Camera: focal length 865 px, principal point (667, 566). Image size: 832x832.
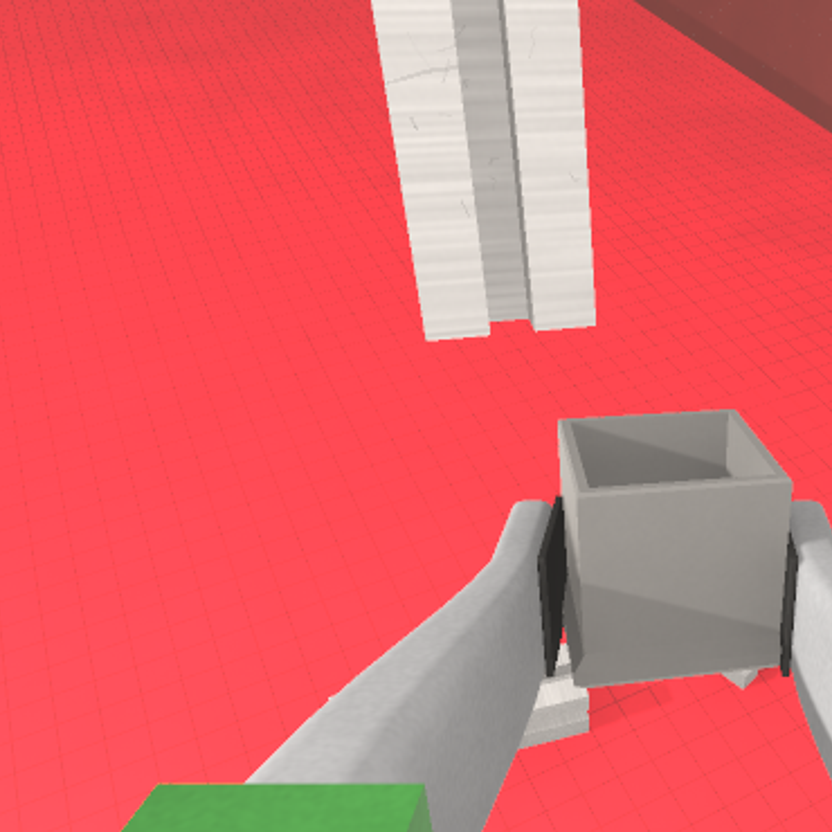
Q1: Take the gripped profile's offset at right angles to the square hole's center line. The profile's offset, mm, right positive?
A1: -20 mm
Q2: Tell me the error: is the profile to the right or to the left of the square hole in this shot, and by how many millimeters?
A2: To the left, 20 millimeters
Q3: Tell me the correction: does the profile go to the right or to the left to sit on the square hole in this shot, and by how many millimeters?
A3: To the right, 20 millimeters
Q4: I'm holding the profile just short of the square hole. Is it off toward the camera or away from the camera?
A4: It's off away from the camera.
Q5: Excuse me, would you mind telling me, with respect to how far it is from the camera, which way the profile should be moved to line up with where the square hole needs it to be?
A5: Nearer the camera
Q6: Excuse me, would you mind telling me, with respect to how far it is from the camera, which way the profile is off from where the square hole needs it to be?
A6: Too far from the camera
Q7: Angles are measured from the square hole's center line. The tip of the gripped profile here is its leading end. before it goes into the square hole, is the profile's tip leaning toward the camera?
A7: no
